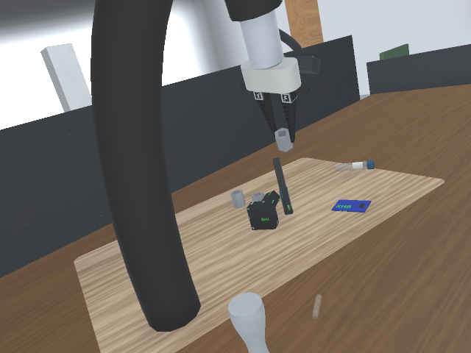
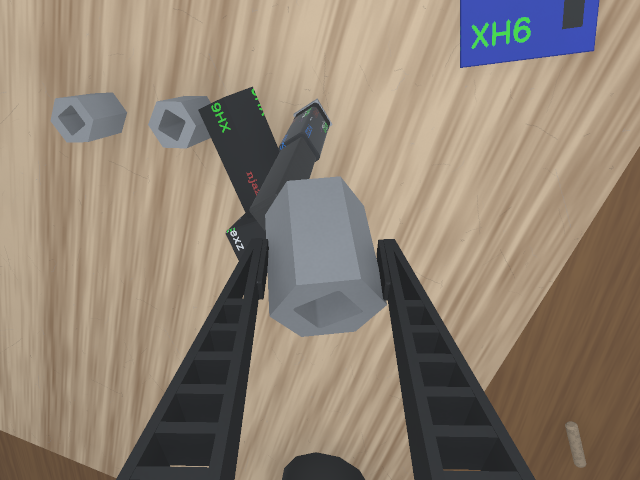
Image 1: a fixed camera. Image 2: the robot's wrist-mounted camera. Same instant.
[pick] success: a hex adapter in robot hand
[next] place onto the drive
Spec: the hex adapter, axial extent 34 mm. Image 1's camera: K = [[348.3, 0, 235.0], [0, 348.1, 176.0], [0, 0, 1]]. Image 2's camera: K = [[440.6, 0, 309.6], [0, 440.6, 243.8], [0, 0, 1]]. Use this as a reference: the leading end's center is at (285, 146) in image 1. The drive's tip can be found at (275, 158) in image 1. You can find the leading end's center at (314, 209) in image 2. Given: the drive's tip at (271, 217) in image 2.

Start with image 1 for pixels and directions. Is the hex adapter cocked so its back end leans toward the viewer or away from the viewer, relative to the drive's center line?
toward
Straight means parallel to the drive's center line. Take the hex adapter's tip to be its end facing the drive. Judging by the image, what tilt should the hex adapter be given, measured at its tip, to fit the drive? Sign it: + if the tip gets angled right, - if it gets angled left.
-3°
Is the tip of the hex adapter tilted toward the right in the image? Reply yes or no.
yes
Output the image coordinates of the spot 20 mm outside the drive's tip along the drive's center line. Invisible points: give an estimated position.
(273, 149)
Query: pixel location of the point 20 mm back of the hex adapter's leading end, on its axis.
(283, 138)
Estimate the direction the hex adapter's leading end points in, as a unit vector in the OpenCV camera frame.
[0.31, 0.58, 0.75]
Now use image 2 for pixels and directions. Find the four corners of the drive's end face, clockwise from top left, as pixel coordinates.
(251, 212), (274, 199), (292, 222), (268, 235)
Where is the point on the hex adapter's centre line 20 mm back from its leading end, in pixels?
(322, 264)
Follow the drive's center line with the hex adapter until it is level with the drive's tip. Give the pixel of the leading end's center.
(321, 181)
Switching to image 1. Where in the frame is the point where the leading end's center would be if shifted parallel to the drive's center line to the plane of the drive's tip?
(288, 156)
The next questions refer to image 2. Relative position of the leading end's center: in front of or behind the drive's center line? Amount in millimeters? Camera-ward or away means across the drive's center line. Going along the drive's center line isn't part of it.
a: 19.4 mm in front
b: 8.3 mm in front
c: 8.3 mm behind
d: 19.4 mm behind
a
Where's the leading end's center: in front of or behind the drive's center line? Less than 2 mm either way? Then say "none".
in front
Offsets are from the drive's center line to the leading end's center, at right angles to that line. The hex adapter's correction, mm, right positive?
-12.1 mm
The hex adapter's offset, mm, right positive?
12.1 mm
